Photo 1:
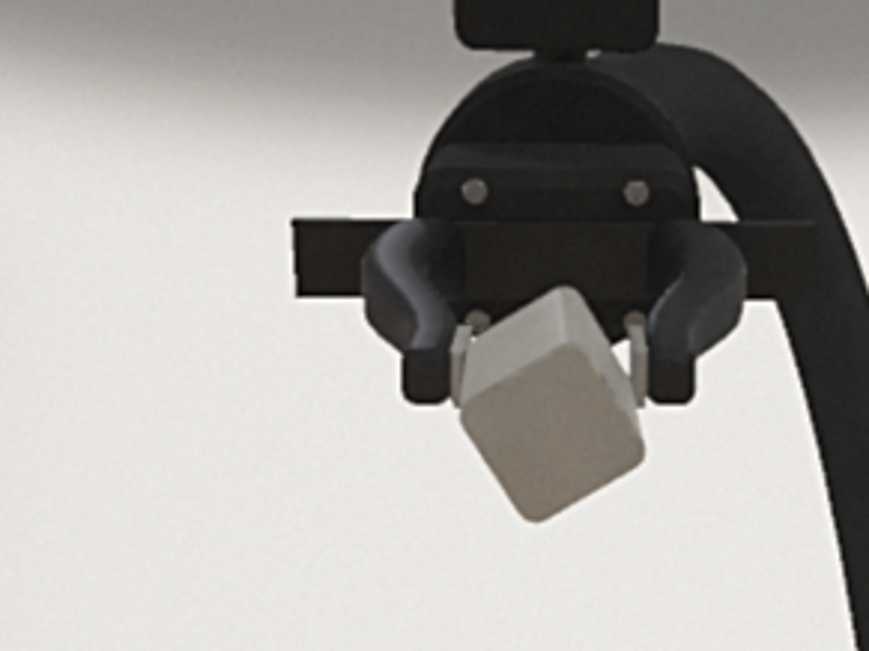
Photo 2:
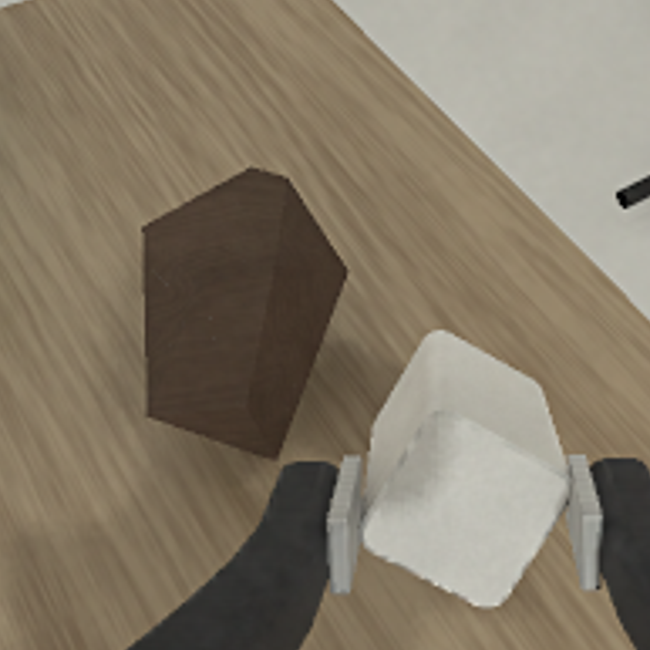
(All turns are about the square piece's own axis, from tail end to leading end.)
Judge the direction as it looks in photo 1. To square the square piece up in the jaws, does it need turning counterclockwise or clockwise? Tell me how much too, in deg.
31 degrees clockwise

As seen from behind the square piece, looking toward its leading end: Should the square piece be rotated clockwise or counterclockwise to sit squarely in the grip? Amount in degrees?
31 degrees counterclockwise

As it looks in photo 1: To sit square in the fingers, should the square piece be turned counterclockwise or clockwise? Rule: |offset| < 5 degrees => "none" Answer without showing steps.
Clockwise
